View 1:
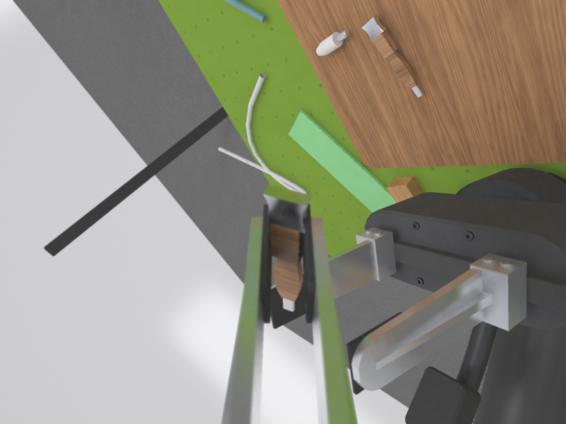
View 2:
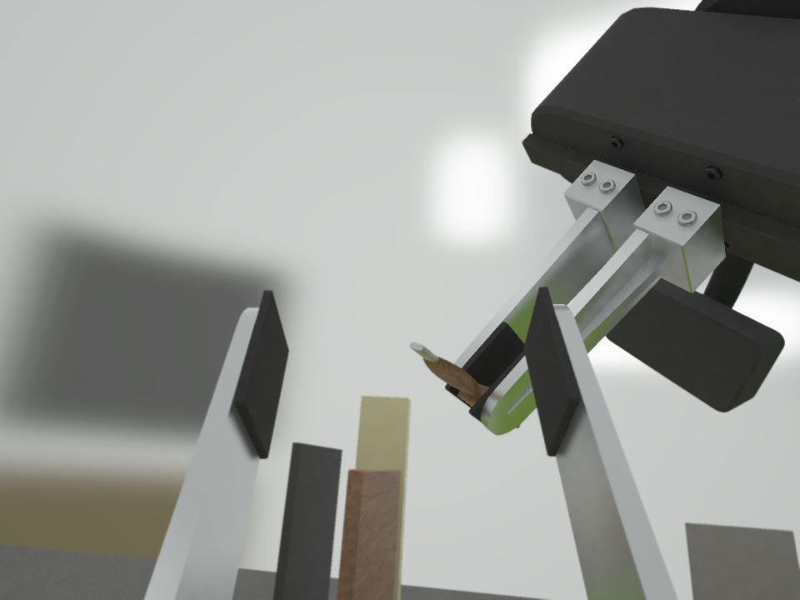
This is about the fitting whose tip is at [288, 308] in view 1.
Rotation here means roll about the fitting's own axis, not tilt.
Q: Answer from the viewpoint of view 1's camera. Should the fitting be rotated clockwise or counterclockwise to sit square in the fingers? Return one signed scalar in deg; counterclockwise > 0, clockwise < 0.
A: 22
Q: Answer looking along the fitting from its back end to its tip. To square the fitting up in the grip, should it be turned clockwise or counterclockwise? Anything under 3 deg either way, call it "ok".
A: Counterclockwise
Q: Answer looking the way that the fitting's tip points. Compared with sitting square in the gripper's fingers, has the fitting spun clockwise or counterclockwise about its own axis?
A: Clockwise
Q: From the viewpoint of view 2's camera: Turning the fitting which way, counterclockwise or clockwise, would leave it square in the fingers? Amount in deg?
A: 22 deg clockwise
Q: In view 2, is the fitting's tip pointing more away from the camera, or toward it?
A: Toward
